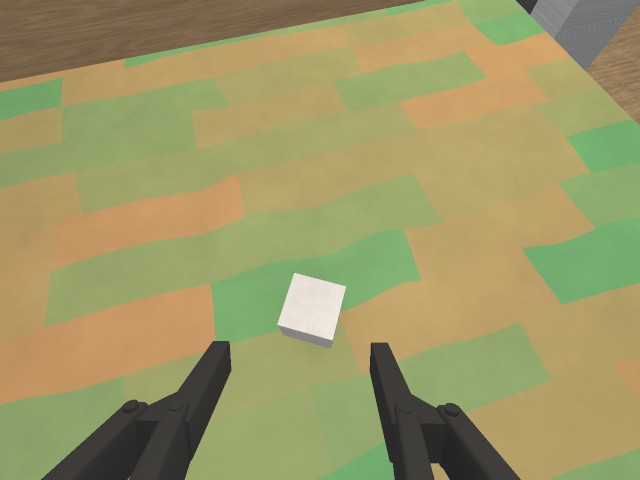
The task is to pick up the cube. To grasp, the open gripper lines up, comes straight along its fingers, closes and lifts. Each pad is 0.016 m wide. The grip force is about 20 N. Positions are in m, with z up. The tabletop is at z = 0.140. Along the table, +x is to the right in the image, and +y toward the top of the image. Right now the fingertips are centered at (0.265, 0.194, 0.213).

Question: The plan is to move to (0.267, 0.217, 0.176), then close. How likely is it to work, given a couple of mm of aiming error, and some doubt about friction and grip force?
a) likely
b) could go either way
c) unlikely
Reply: b

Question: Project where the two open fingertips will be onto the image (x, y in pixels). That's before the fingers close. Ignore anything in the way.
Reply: (254, 324) and (363, 325)
